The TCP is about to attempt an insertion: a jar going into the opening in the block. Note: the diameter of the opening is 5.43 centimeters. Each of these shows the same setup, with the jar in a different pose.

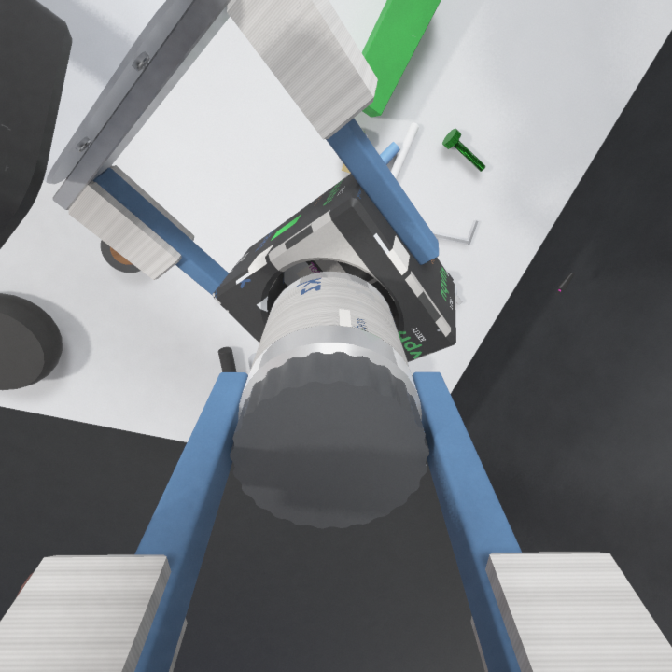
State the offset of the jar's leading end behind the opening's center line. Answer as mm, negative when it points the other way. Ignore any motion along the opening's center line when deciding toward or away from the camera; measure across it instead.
-2.9

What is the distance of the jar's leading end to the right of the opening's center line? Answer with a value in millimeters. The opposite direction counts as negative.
1.1
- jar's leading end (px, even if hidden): (330, 329)
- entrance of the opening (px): (330, 322)
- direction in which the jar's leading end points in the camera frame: [-0.01, -0.46, 0.89]

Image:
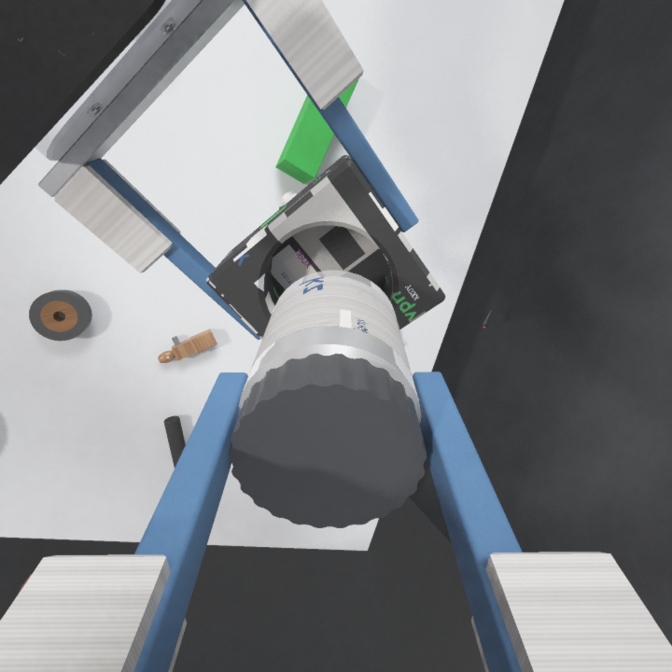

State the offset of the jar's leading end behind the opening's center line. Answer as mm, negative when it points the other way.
6.8

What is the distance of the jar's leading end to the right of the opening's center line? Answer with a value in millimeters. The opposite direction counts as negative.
2.3
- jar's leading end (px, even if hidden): (334, 327)
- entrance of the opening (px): (328, 292)
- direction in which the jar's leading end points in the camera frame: [0.02, -0.47, 0.88]

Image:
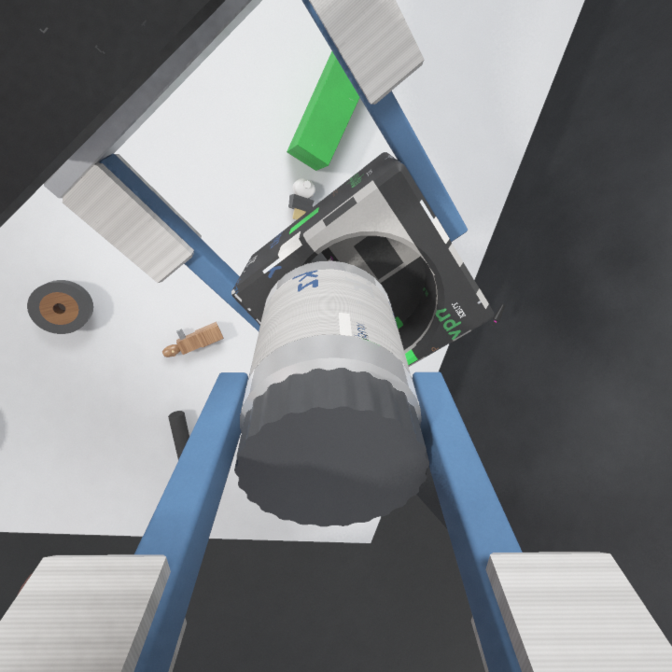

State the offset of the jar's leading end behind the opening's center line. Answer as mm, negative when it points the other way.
1.2

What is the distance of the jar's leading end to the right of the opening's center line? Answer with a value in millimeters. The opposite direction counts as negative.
-14.7
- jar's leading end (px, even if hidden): (327, 317)
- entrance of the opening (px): (366, 308)
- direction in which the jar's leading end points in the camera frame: [-0.03, -0.58, 0.82]

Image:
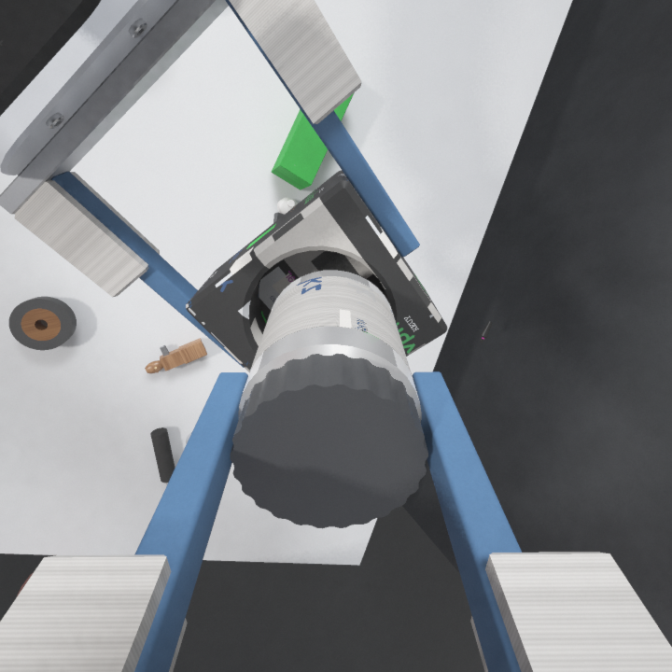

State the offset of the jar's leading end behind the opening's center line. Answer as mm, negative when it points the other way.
1.8

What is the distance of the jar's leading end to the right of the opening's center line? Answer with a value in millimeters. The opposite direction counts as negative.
4.6
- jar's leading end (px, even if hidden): (331, 327)
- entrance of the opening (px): (319, 322)
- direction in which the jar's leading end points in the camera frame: [0.00, -0.47, 0.88]

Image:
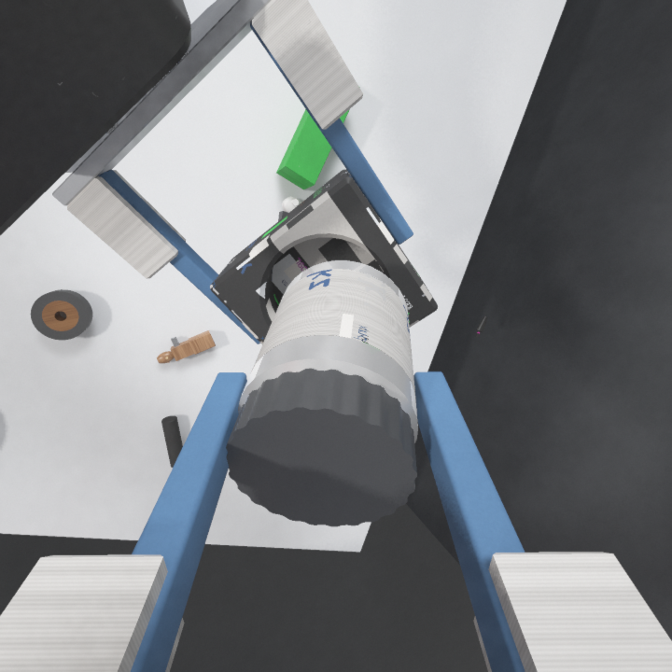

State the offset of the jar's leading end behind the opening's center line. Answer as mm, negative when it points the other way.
-4.0

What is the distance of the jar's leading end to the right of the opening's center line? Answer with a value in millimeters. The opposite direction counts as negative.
6.8
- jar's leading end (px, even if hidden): (343, 316)
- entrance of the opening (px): (326, 300)
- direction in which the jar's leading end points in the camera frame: [0.10, -0.58, 0.81]
